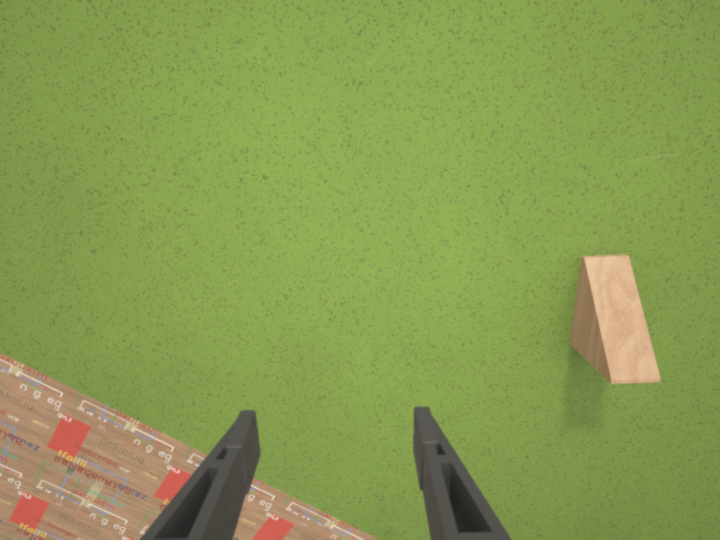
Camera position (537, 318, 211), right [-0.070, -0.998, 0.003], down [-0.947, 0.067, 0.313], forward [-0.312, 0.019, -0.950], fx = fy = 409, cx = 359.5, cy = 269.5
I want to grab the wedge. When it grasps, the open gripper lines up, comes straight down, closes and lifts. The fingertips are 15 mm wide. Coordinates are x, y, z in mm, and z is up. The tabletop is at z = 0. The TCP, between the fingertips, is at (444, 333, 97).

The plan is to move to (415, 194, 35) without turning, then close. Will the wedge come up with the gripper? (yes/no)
yes

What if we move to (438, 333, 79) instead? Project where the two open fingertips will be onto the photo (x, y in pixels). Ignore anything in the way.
(270, 412) and (406, 409)

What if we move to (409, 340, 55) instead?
(275, 431) and (388, 428)
